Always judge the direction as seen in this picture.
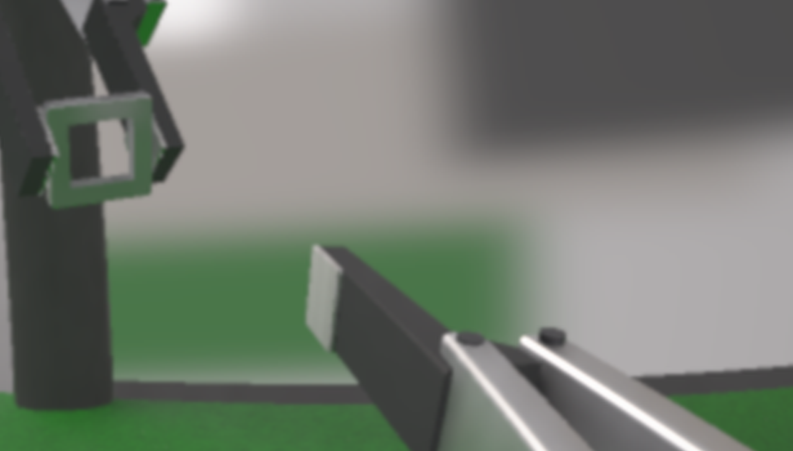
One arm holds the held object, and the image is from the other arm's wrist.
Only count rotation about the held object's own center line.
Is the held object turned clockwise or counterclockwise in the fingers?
Counterclockwise
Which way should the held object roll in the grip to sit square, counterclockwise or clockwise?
Clockwise
